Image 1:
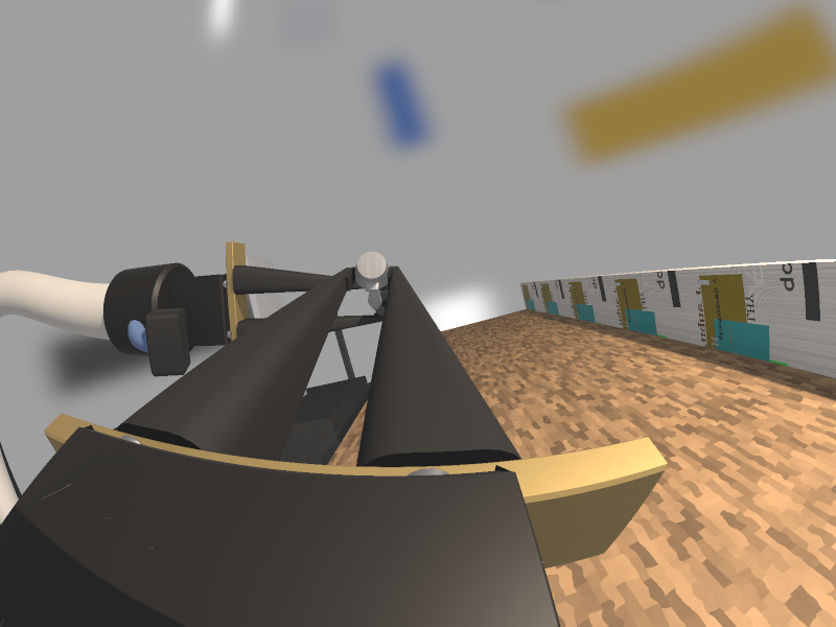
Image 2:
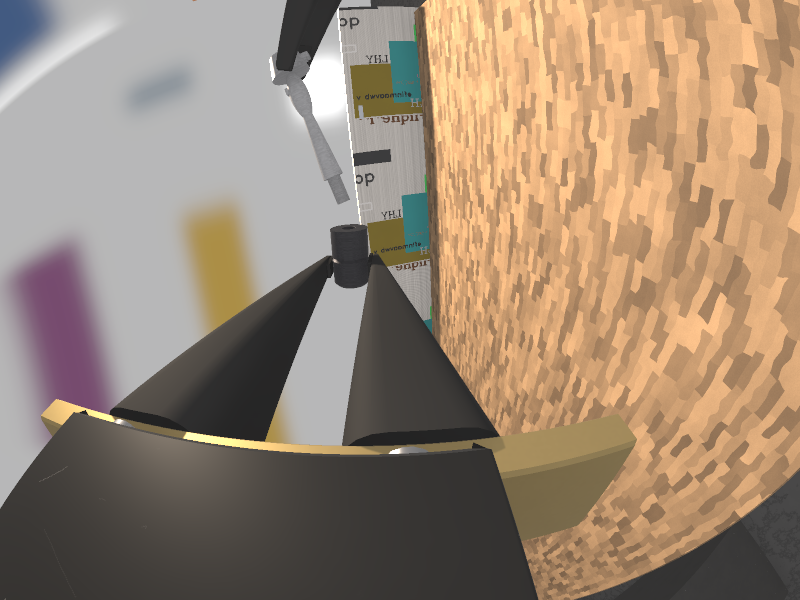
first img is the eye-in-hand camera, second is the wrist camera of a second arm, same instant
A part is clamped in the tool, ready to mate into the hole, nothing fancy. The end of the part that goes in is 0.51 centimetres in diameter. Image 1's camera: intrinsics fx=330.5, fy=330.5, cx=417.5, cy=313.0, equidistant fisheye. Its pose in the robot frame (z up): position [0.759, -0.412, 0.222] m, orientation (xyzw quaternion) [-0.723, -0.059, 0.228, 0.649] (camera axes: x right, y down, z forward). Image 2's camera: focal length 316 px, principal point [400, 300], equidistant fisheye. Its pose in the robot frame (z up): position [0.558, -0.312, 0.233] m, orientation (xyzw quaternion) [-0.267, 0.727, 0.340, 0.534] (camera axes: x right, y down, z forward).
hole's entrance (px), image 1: [385, 304]
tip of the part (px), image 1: [375, 305]
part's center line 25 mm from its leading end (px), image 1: [374, 293]
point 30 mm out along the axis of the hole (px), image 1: [383, 310]
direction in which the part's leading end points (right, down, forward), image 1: [-0.10, 0.22, 0.97]
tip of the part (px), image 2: [343, 202]
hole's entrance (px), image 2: [348, 227]
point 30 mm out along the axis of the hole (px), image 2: [345, 153]
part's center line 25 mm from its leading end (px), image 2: [319, 142]
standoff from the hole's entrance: 11 mm
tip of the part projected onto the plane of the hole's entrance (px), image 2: [345, 230]
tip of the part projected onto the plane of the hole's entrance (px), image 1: [376, 303]
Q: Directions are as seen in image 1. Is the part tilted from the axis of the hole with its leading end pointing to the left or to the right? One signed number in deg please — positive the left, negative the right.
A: +3
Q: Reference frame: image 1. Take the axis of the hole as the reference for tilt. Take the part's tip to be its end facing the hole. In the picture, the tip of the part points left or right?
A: left
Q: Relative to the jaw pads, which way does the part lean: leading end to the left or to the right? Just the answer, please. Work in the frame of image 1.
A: left
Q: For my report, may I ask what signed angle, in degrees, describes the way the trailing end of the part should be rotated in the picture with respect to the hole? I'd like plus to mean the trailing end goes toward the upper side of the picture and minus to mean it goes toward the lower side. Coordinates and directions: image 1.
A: -20°
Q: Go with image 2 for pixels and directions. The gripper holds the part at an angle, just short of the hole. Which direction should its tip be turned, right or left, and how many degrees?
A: Left, 20 degrees
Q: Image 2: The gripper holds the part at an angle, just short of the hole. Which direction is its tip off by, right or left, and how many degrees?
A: Right, 20 degrees
